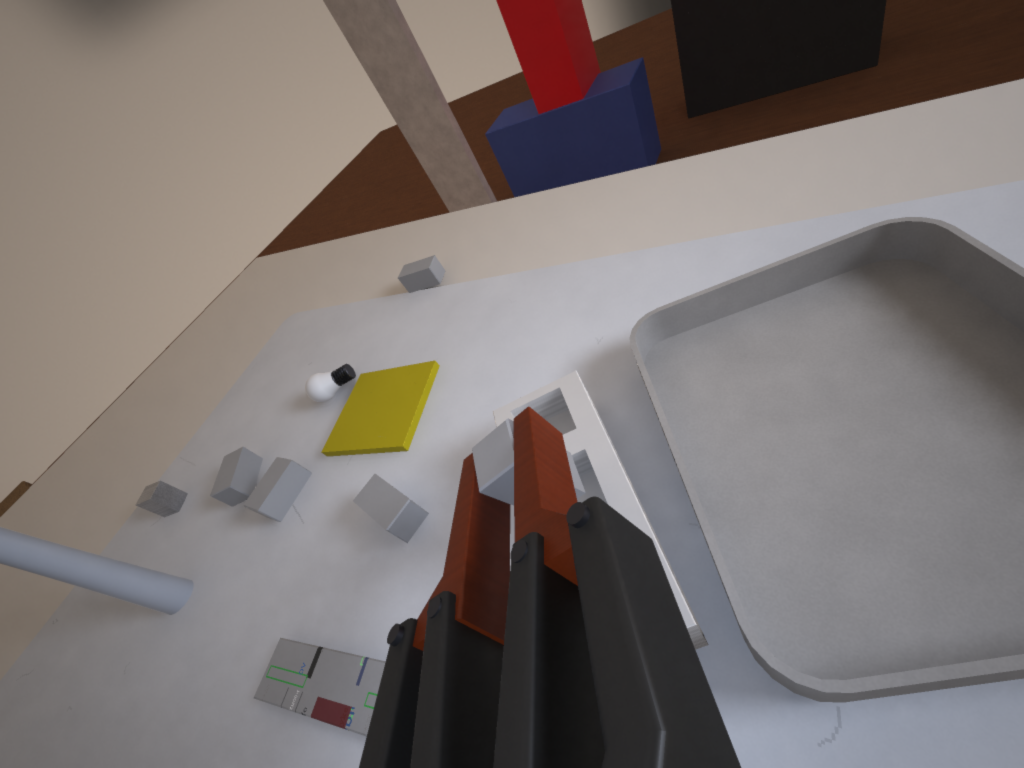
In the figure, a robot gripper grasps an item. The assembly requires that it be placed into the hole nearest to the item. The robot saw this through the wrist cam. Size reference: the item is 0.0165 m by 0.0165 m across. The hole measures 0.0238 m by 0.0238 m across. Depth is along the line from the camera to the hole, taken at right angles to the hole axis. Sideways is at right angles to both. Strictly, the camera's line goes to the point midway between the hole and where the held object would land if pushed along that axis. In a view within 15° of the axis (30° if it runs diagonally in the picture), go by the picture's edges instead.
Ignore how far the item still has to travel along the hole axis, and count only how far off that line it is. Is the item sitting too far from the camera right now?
No

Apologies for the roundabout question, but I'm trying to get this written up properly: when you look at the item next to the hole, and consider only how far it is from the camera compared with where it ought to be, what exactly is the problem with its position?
It's too close to the camera

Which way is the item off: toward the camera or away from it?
Toward the camera, 3 mm.

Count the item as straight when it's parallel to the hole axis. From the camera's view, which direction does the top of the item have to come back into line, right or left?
Right

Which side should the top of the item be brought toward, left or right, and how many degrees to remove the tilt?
Right, 18°
